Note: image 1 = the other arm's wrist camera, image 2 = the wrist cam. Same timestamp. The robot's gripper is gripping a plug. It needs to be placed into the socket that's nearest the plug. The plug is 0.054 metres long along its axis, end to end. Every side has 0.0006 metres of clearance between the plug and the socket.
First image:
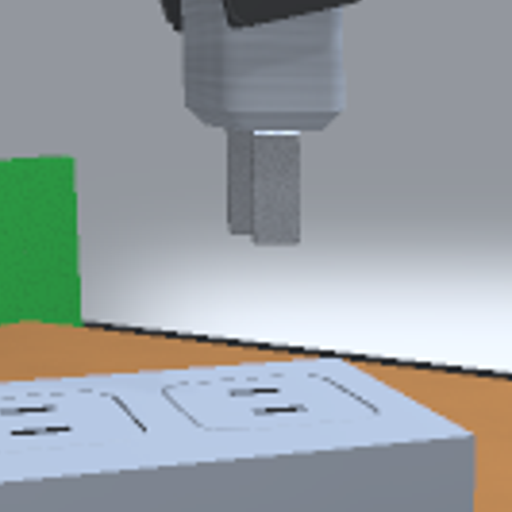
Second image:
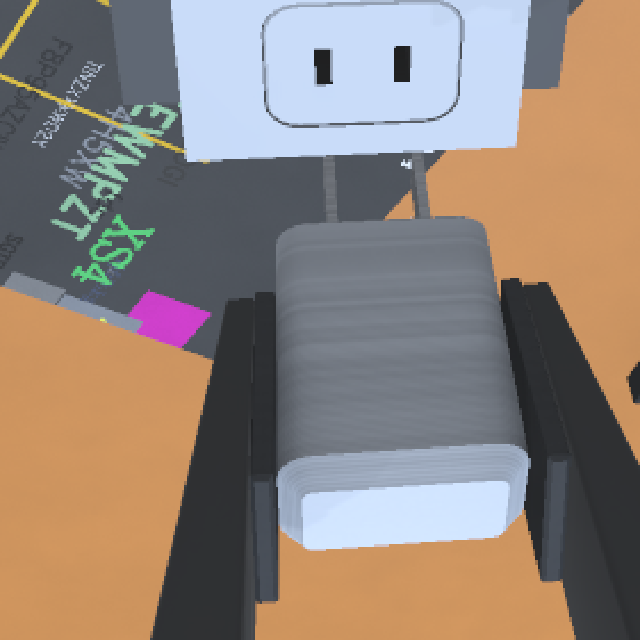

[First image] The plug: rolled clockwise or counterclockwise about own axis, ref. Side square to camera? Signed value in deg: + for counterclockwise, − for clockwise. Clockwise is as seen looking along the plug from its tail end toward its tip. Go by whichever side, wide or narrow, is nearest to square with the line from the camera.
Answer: 16
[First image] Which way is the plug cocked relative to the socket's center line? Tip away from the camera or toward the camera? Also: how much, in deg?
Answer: 0°
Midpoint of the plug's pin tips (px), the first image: [263, 239]
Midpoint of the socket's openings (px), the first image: [266, 400]
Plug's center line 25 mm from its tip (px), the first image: [260, 55]
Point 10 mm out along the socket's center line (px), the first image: [265, 331]
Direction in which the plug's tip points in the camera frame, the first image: [-0.01, 0.98, 0.20]
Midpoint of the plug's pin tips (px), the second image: [372, 167]
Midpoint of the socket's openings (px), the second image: [362, 65]
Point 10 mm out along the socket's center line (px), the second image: [366, 107]
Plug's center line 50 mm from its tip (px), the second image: [402, 484]
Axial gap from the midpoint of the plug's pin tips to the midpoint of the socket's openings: 23.0 mm
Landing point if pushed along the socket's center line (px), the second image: [362, 65]
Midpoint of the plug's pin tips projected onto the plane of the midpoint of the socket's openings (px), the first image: [267, 400]
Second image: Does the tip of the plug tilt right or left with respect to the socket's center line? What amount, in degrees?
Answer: 0°
